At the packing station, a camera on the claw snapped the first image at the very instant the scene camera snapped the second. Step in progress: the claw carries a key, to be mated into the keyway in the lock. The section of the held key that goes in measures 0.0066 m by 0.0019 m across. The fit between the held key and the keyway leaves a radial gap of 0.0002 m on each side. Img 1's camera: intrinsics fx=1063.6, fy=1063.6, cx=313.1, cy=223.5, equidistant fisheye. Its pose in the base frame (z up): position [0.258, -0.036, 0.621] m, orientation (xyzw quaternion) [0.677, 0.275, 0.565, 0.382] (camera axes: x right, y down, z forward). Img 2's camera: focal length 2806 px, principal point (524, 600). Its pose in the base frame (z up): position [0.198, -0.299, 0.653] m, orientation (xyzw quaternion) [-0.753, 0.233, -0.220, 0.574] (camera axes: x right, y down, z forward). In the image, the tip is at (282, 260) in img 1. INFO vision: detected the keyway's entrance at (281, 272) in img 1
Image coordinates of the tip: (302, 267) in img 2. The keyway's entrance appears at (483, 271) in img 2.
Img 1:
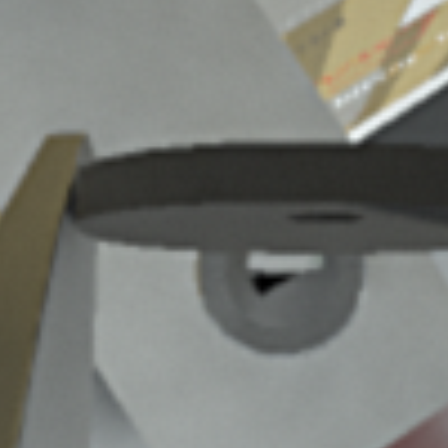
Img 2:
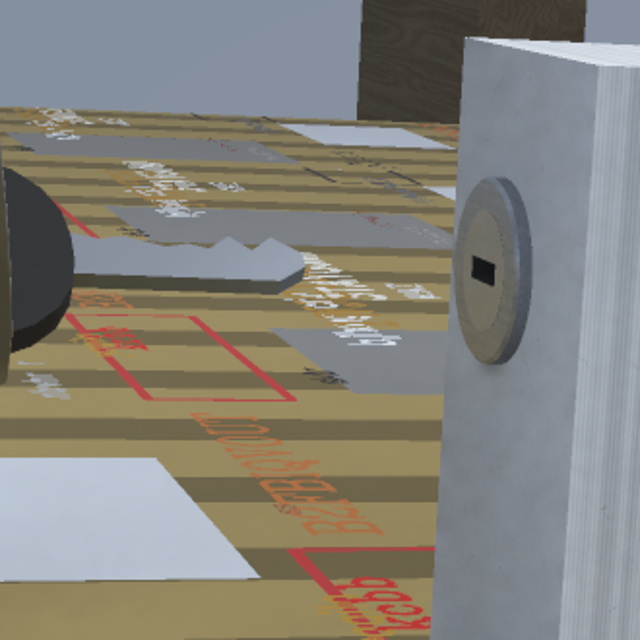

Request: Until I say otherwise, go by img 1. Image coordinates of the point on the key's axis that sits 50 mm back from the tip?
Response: (335, 174)
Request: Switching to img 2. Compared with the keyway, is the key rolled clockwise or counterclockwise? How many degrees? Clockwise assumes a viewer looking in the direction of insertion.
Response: clockwise, 34°
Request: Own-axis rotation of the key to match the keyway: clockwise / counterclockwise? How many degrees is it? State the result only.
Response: counterclockwise, 34°
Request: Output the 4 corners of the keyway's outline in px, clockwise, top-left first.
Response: (473, 254), (495, 264), (494, 287), (471, 277)
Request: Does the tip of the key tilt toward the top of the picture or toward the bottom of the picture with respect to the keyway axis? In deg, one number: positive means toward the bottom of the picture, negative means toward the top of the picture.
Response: +1
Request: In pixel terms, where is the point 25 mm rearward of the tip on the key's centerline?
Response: (55, 257)
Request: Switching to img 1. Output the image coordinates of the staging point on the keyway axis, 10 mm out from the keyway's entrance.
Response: (281, 266)
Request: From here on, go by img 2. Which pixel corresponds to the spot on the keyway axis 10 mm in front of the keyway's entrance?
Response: (391, 269)
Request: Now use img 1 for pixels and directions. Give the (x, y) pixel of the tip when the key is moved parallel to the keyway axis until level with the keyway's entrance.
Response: (281, 272)
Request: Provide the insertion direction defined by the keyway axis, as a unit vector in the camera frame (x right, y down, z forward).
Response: [-0.03, 0.10, 0.99]
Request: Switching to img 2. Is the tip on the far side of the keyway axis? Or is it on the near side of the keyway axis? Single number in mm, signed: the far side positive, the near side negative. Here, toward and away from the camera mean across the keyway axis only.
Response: 0.0
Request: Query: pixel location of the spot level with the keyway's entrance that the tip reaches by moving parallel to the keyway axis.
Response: (483, 269)
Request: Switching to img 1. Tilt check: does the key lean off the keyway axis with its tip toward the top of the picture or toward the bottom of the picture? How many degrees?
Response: down, 1°
